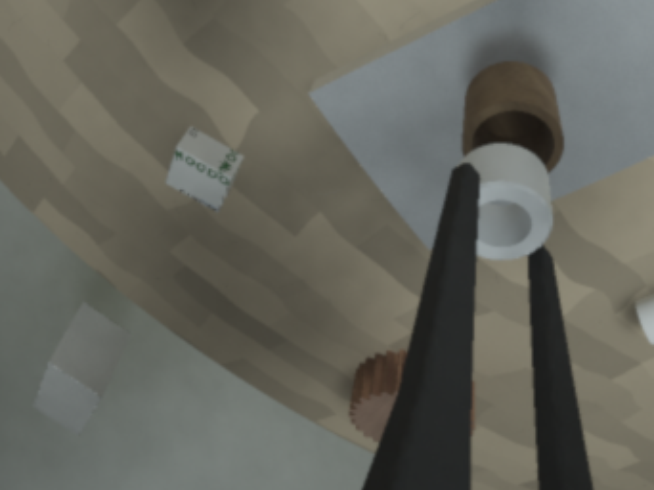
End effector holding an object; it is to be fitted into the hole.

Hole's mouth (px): (513, 145)
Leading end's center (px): (501, 183)
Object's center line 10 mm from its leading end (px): (501, 208)
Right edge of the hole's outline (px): (554, 144)
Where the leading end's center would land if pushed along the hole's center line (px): (499, 129)
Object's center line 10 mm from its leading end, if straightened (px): (502, 209)
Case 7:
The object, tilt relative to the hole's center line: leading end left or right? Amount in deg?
1 degree right
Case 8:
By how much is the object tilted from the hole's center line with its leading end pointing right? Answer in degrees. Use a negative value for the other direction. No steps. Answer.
1
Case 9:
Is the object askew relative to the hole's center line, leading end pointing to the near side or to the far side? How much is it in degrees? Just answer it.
2 degrees to the far side
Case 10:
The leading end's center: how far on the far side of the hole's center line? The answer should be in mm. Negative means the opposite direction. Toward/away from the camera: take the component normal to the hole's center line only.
-5.5
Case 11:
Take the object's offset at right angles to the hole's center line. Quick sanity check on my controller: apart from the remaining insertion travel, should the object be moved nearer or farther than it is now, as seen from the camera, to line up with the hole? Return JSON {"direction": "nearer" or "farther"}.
{"direction": "farther"}
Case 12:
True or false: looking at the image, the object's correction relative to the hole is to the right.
True
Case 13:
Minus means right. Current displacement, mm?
3.5 mm
